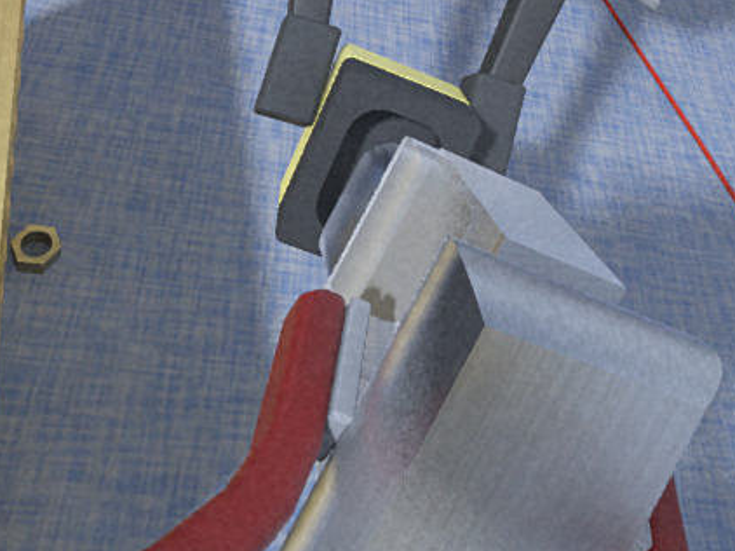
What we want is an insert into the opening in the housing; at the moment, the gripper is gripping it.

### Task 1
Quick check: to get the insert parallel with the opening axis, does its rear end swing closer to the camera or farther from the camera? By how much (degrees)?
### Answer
closer, 5 degrees
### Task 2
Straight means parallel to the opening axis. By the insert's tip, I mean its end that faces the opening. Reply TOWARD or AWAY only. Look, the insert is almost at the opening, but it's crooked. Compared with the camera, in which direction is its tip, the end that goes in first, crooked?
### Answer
TOWARD
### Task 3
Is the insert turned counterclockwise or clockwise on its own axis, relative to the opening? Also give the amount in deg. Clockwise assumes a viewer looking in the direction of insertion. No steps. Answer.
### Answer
clockwise, 4 degrees
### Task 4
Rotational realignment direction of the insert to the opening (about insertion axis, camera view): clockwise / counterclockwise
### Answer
counterclockwise
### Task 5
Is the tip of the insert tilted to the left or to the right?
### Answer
The tip is tilted to the left.
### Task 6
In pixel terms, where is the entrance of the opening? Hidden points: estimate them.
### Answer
(380, 180)
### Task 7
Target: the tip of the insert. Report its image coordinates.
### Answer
(383, 210)
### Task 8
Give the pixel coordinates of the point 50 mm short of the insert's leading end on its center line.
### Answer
(478, 407)
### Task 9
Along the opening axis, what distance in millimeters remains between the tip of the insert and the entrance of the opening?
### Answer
12.1 mm
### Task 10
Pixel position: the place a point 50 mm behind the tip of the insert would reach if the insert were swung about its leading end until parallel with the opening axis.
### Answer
(417, 389)
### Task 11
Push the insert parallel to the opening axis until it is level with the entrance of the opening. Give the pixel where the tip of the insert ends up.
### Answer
(378, 184)
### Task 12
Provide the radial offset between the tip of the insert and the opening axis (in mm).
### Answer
0.6 mm
